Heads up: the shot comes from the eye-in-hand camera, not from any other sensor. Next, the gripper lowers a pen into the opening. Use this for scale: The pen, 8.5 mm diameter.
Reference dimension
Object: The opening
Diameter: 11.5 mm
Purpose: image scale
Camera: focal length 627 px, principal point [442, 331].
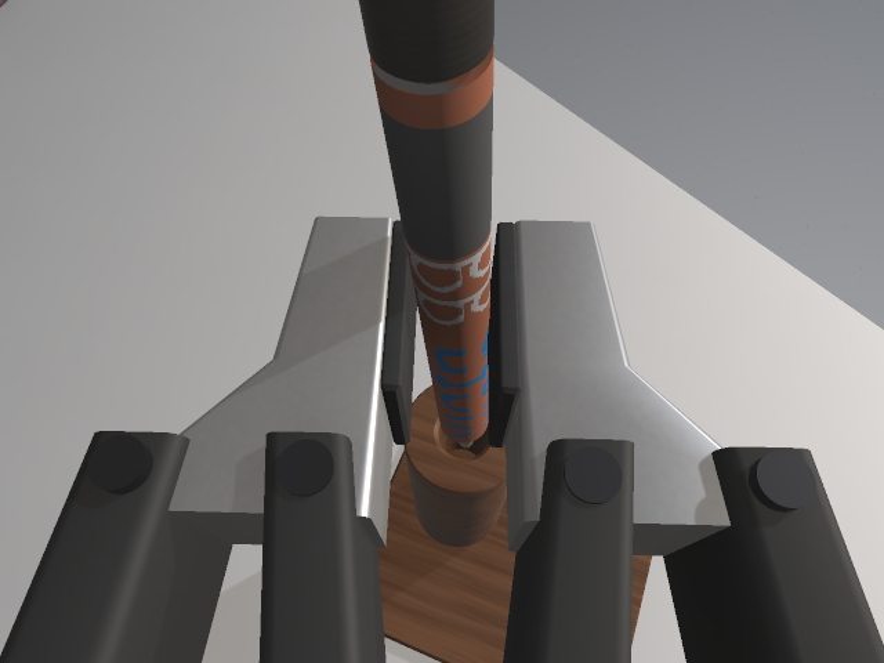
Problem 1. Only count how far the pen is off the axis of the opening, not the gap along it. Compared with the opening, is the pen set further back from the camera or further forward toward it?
Further forward

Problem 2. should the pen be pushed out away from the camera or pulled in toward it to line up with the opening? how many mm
pushed out away from the camera, 7.4 mm

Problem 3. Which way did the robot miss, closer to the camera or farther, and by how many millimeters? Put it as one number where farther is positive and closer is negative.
-7.4 mm

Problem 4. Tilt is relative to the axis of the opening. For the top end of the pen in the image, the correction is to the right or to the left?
right

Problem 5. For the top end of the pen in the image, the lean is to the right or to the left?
left

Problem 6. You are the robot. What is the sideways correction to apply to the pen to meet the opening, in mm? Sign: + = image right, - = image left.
-0.8 mm

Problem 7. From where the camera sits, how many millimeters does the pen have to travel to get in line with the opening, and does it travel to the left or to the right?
0.8 mm, to the left

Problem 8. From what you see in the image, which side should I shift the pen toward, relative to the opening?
The left
